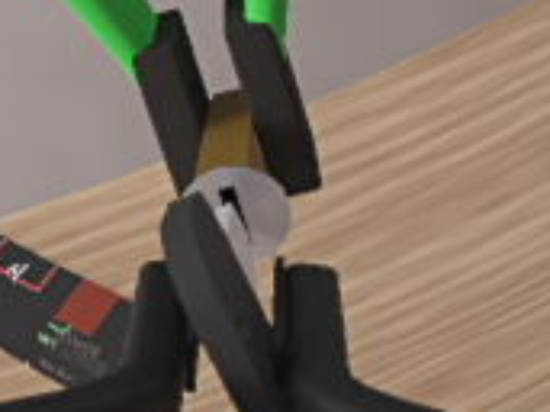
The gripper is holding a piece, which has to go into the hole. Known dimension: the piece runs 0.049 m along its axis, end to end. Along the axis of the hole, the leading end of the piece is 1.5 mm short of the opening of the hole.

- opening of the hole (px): (235, 216)
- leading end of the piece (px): (237, 229)
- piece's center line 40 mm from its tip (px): (232, 326)
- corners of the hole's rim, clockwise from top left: (217, 189), (234, 185), (252, 243), (235, 247)
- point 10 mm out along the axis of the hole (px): (231, 248)
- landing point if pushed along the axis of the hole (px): (237, 225)

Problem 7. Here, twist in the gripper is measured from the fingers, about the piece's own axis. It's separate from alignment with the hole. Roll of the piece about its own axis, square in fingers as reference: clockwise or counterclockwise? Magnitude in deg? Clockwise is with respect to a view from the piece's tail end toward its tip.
counterclockwise, 26 degrees

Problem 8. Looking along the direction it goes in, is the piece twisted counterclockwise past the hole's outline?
Yes.

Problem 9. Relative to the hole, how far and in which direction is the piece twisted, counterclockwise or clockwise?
It's twisted 9° counterclockwise.

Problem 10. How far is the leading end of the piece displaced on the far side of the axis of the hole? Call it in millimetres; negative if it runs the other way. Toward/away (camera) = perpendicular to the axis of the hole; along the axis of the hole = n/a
1.2

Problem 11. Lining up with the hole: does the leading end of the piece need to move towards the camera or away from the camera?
towards

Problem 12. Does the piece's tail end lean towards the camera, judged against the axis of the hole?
yes

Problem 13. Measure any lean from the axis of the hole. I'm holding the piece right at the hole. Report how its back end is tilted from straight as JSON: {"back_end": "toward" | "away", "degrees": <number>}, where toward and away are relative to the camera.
{"back_end": "toward", "degrees": 11}
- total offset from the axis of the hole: 1.3 mm
